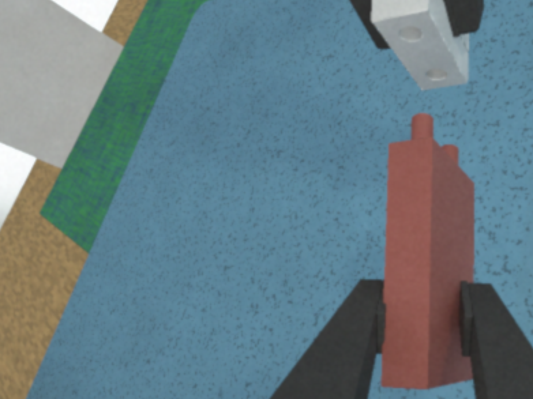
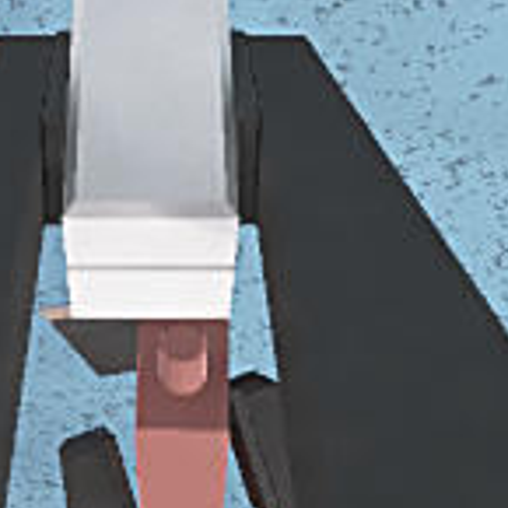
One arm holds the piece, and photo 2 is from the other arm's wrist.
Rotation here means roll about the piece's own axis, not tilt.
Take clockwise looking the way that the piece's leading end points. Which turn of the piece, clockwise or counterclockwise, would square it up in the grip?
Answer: Clockwise
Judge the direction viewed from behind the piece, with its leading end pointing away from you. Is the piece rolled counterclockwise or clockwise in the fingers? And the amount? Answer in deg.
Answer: Counterclockwise, 23°
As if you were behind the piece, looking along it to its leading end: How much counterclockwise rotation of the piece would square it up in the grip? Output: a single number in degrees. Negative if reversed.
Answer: -23
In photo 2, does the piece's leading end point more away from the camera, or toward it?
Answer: Toward
